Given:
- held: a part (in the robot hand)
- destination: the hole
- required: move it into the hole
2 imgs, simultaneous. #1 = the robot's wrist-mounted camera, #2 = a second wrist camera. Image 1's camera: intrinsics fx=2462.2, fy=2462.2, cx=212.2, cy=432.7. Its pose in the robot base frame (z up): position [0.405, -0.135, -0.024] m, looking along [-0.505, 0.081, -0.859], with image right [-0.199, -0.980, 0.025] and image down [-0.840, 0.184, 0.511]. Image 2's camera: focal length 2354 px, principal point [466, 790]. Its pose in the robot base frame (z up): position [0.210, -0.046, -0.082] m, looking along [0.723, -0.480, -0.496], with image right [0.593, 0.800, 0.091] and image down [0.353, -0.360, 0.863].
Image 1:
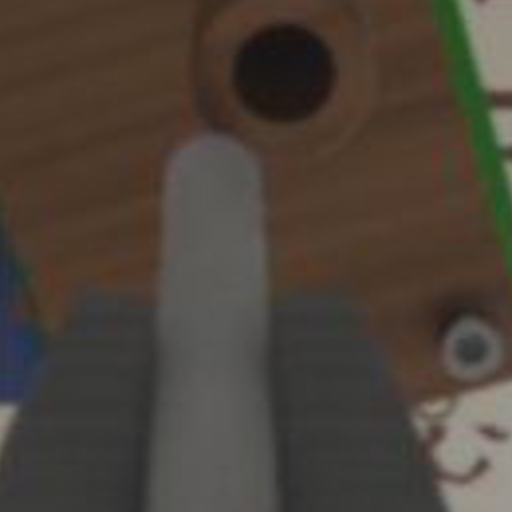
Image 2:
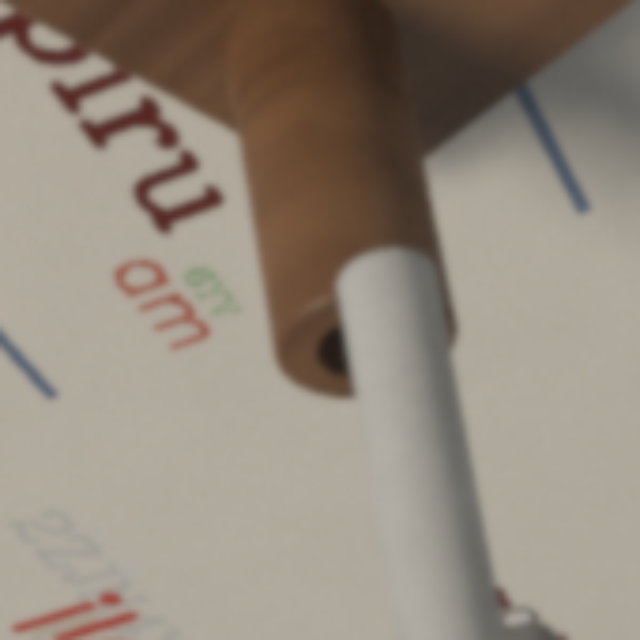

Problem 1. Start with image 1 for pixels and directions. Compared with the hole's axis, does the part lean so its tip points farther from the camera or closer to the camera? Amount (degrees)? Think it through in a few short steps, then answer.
Tip at [212, 179]
50 mm back along its center line: [212, 435]
If it were straight, that would be at [204, 437]
The difference has a component of 1.0 px closer to the camera
At about 14.71 px/mm, that's 1.0 / 14.71 = 0.1 mm
Its back end leans asin(0.1 / 50) = 0° that way
Final answer: 0°

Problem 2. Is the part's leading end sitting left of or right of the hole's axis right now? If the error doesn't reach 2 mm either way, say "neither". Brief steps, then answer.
Tip at [212, 179], hole at [283, 74]
Gap along the axis ≈ 1.3 mm
Pushed straight in, it lands at [212, 174]
Its miss has a component of 71.9 px left
Scale that way ≈ 12.48 px/mm
Offset = 71.9 / 12.48 = 5.8 mm
Final answer: left

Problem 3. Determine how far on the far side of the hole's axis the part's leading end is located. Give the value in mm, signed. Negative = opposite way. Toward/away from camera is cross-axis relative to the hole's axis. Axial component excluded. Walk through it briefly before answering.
Image 1: tip at [212, 179], hole at [283, 74]
Image 2: tip at [386, 280], hole at [367, 347]
Let g be the gap along the axis, d the offset away from image 1's camera, and s the offset to the right in image 1
s ≈ -5.8 mm
In image 1 it looks 8.0 mm out along the axis: 0.28 g + 0.96 d + 0.05 s = 8.0
In image 2 it looks -4.6 mm out along the axis: 0.81 g - 0.54 d + 0.21 s = -4.6
Solving: g = 1.3 mm, d = 8.2 mm
Final answer: 8.2

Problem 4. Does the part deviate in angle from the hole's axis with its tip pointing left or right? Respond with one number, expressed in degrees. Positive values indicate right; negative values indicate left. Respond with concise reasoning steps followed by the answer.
Tip at [212, 179]
50 mm back along its center line: [212, 435]
If it were straight, that would be at [204, 437]
The difference has a component of 8.6 px right
At about 16.15 px/mm, that's 8.6 / 16.15 = 0.5 mm
Its back end leans asin(0.5 / 50) = 1° that way, so its tip points left
Final answer: -1
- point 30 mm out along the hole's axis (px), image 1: [290, 197]
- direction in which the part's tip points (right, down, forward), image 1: [0.00, -0.41, 0.91]
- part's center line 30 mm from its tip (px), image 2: [449, 623]
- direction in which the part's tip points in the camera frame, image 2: [-0.16, -0.90, 0.41]
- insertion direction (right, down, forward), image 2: [-0.17, -0.89, 0.42]
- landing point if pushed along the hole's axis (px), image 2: [384, 266]

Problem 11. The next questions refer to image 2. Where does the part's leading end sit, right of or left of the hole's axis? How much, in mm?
right, 2.5 mm

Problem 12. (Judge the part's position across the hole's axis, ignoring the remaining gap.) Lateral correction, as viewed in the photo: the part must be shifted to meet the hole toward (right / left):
Left
